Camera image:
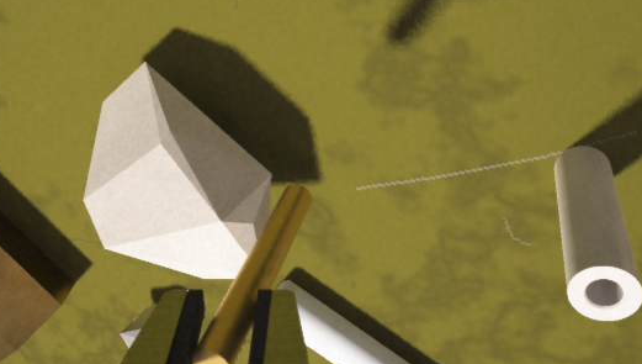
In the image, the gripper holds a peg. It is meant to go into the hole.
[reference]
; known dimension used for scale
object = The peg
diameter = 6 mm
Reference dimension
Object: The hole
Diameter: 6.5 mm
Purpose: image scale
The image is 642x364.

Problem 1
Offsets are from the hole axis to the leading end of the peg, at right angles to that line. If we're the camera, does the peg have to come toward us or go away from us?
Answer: away from us

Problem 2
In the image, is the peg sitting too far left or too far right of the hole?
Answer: Left

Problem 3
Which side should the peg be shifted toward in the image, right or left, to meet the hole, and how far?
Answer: Right, 59.0 mm
